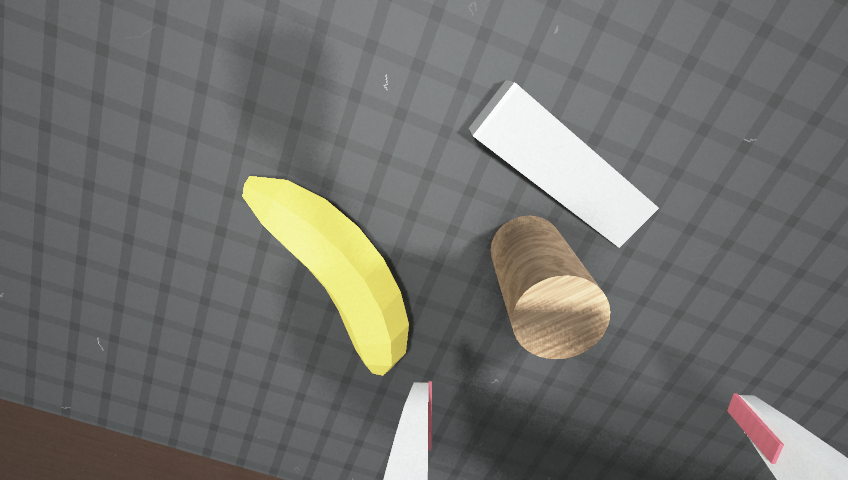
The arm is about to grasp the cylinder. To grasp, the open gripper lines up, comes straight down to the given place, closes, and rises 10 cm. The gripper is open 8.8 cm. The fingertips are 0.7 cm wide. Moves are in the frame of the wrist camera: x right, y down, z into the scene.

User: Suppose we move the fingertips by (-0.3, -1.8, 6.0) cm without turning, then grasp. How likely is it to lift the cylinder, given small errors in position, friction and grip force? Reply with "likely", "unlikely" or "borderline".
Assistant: borderline

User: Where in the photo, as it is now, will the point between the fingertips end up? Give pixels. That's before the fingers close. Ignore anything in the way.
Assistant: (525, 306)
